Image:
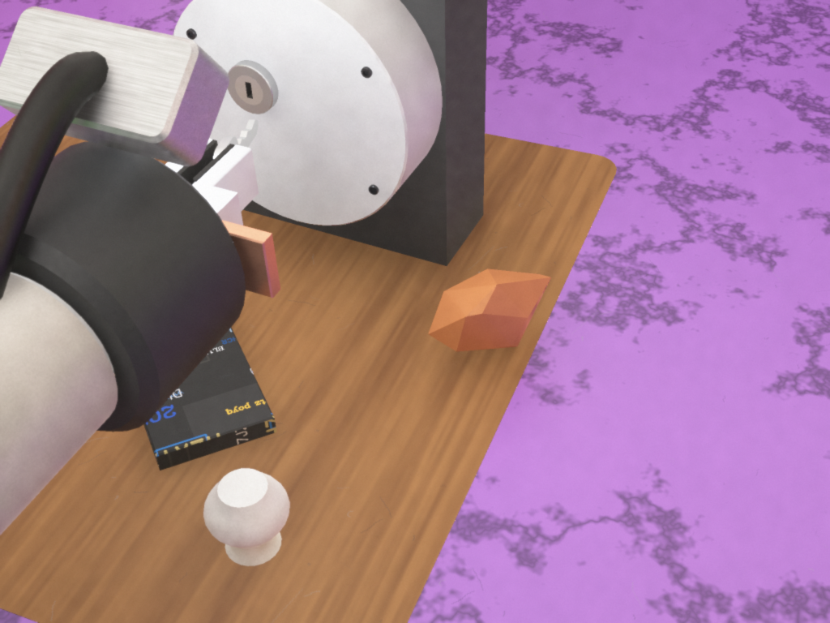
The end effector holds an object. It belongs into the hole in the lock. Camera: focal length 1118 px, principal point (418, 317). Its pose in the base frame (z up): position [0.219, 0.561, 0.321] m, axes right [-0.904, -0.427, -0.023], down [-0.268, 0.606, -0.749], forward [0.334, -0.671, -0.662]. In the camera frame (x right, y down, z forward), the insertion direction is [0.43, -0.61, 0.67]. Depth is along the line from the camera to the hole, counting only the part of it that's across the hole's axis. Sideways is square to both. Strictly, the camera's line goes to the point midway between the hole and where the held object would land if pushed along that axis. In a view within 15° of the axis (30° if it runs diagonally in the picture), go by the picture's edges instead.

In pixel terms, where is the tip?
(255, 122)
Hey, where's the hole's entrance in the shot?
(249, 90)
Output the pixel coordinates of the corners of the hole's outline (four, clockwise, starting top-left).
(244, 81), (250, 82), (253, 98), (247, 97)
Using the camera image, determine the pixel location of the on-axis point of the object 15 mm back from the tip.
(243, 140)
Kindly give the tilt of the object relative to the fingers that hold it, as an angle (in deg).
15°
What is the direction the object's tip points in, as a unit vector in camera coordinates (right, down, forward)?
[0.19, -0.59, 0.78]
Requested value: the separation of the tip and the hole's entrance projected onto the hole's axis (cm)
0.9 cm
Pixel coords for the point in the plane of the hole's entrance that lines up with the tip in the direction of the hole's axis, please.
(266, 111)
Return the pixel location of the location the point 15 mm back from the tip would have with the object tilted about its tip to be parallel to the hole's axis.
(234, 141)
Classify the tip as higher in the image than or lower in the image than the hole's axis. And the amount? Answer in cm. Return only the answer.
Lower, 1.1 cm
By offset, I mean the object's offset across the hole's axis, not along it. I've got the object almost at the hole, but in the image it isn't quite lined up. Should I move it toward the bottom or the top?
top
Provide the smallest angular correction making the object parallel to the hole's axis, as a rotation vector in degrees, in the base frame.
[-5, 0, -15]
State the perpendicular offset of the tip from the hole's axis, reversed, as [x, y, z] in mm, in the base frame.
[7.1, 0.0, 8.1]
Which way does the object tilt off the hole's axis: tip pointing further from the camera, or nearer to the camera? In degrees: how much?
Further, 14°
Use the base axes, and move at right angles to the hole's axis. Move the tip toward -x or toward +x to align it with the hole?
+x
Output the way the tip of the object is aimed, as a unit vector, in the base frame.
[0.25, -0.96, -0.08]
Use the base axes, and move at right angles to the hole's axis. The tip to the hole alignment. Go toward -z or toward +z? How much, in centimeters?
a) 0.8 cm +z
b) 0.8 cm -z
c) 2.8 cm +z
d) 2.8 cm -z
a
